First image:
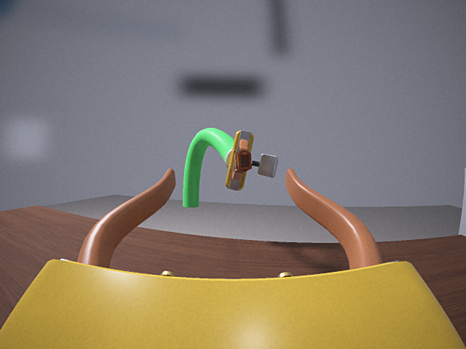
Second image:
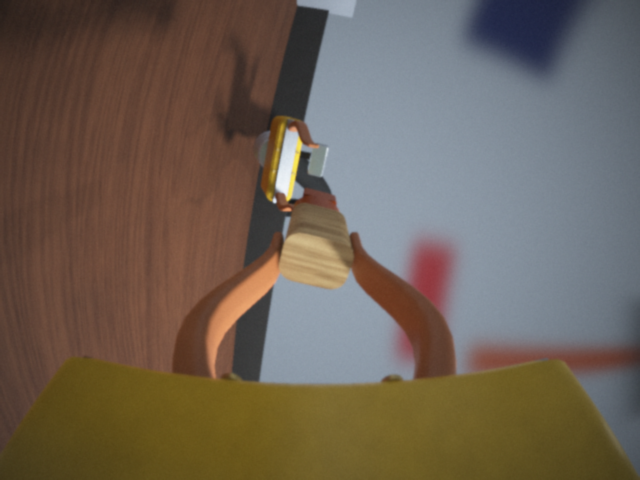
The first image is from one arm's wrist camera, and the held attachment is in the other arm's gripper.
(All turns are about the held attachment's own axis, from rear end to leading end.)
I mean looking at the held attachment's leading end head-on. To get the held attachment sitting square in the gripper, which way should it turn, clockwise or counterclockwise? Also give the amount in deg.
Clockwise, 15°
